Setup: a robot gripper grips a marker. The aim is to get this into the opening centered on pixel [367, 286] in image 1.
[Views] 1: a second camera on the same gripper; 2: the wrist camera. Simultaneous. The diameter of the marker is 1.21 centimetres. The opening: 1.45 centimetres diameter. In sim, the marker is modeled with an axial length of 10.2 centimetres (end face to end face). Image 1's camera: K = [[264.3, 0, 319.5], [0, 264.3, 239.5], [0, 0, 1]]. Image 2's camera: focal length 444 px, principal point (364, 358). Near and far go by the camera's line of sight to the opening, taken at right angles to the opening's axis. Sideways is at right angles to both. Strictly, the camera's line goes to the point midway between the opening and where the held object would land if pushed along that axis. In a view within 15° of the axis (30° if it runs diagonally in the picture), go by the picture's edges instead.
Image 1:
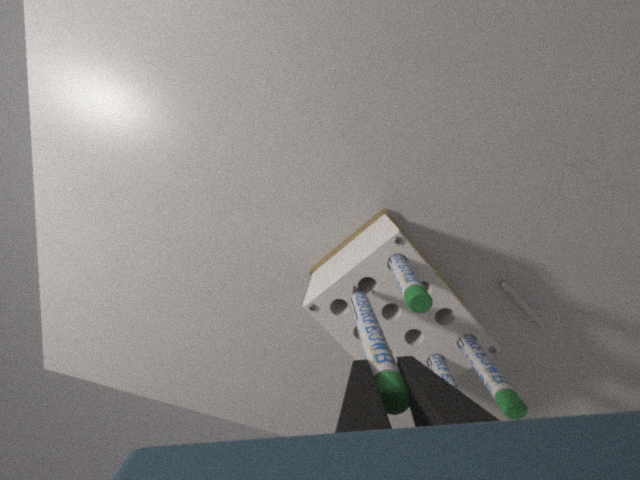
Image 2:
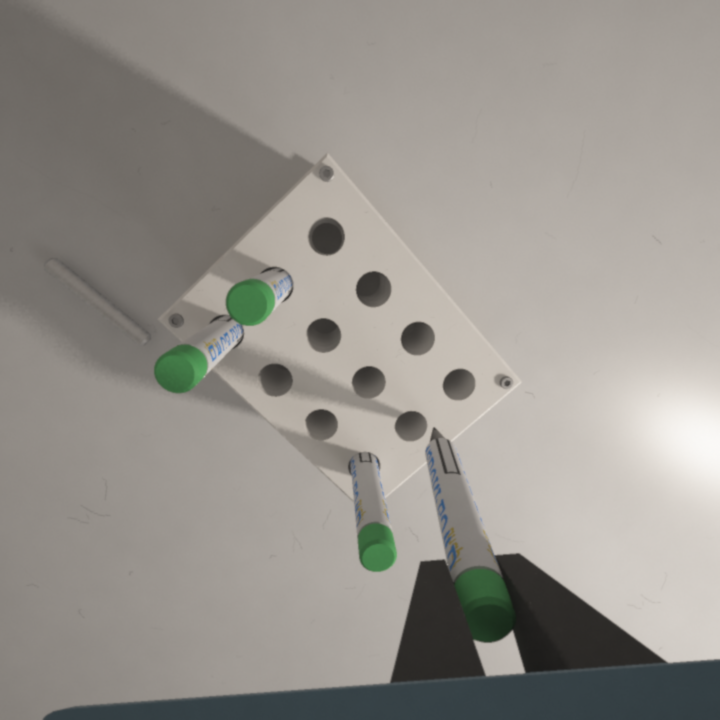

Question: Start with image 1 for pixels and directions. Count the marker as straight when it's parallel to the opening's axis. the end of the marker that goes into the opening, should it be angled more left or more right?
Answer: right
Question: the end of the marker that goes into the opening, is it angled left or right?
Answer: left
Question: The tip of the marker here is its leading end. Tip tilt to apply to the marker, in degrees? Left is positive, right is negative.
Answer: -6°
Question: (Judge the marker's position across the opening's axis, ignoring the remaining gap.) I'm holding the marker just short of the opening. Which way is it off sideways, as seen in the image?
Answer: Left.
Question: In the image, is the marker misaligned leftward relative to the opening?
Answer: Yes
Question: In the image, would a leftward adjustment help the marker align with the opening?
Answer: No
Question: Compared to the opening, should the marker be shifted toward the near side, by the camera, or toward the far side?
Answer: Toward the far side, 1.9 mm.
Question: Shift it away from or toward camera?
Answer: Away
